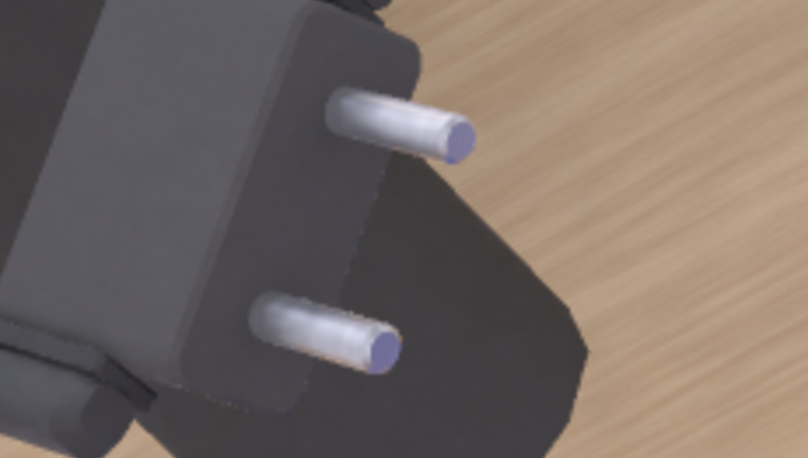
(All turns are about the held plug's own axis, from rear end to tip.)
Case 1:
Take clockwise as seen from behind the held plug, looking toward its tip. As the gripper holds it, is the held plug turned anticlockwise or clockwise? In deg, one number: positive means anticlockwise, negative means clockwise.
-15
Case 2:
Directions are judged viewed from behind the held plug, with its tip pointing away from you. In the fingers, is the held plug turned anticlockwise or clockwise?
Clockwise
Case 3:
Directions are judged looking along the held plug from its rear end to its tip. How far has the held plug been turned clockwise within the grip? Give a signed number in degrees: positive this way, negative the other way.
15
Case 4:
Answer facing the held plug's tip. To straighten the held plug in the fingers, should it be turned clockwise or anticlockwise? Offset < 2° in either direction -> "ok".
Clockwise
